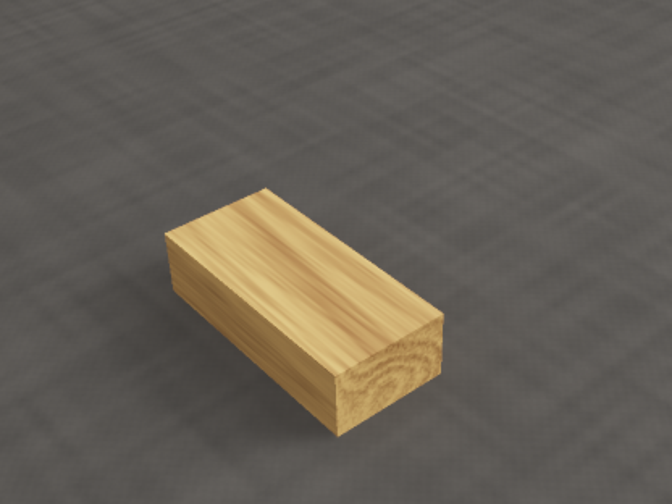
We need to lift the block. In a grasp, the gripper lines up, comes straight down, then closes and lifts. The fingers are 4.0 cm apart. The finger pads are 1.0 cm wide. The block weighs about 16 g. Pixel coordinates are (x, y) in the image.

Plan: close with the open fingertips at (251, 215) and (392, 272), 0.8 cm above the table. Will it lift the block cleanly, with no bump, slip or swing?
No.
